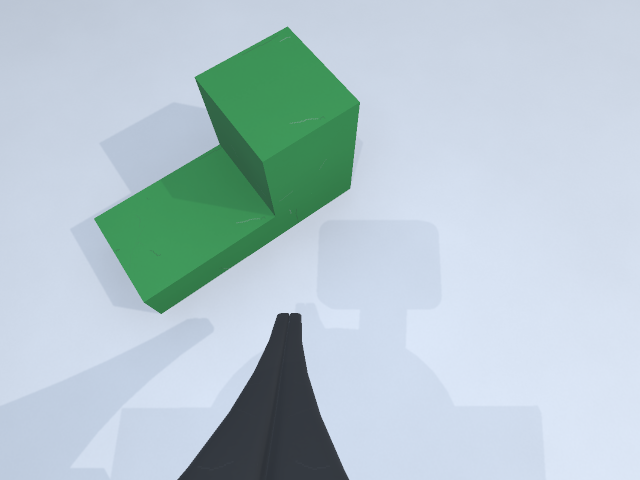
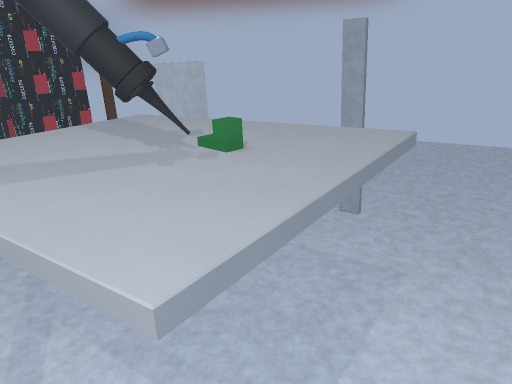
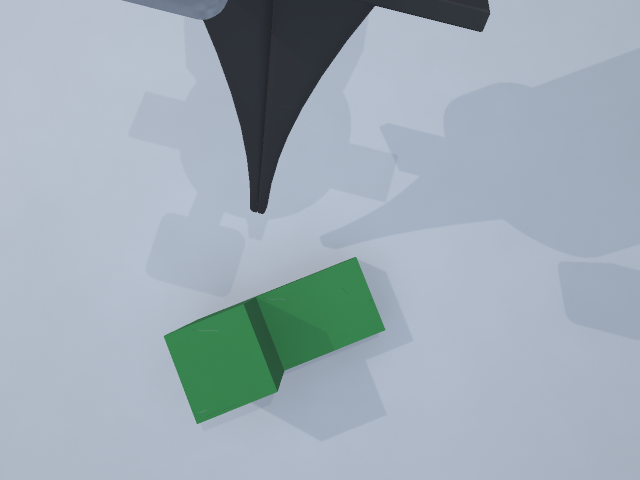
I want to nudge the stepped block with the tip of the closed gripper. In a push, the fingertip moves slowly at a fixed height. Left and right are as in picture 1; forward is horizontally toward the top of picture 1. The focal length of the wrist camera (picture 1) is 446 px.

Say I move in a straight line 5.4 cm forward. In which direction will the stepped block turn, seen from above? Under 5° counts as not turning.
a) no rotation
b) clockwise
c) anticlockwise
c

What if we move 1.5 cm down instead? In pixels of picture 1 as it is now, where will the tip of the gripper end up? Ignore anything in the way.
(293, 329)

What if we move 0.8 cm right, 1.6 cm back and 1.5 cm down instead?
(317, 379)

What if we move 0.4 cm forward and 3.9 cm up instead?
(277, 262)
